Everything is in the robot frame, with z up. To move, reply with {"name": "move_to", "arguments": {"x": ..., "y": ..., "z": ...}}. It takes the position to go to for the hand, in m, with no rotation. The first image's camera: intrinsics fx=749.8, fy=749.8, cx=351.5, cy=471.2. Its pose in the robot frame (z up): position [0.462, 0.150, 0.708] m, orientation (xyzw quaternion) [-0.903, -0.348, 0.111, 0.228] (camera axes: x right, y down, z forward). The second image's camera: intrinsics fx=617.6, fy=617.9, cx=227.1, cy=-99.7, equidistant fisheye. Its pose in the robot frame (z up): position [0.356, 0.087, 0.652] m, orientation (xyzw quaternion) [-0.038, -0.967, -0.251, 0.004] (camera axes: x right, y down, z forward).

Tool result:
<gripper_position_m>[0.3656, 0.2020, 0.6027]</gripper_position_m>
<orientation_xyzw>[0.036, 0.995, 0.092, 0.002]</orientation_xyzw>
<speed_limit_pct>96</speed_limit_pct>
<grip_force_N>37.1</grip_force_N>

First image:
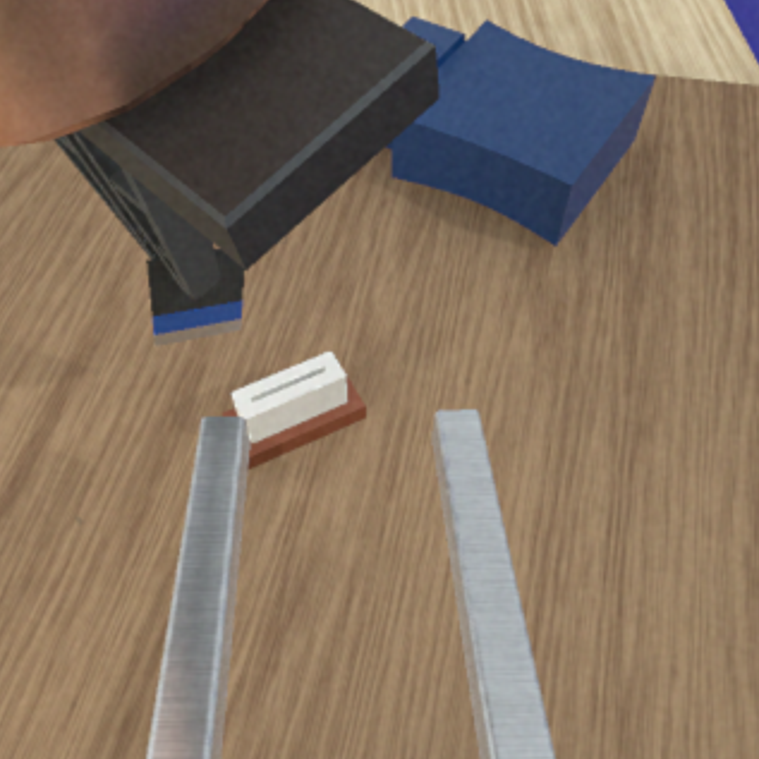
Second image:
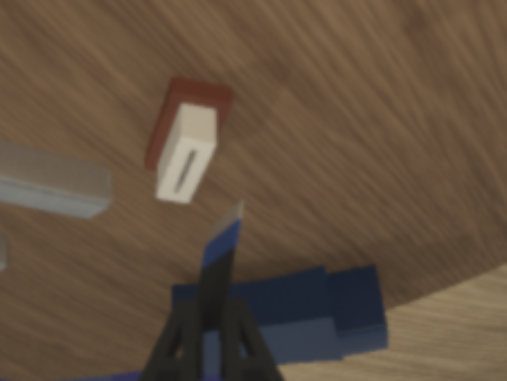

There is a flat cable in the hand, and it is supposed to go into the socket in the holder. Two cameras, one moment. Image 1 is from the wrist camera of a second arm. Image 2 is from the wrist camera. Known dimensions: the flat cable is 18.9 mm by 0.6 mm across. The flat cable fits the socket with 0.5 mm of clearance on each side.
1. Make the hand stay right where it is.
{"name": "move_to", "arguments": {"x": 0.3656, "y": 0.2020, "z": 0.6027}}
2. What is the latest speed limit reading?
96%
